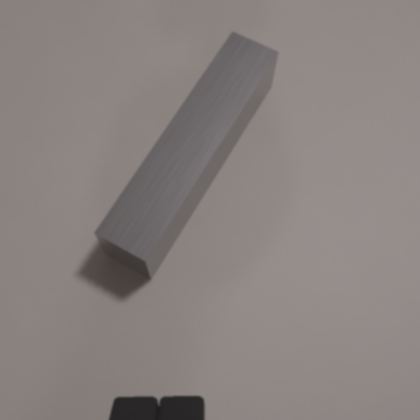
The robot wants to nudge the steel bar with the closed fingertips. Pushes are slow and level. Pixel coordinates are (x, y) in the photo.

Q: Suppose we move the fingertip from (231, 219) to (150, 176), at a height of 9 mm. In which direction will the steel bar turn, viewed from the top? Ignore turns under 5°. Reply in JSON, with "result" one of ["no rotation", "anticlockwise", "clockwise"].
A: {"result": "clockwise"}
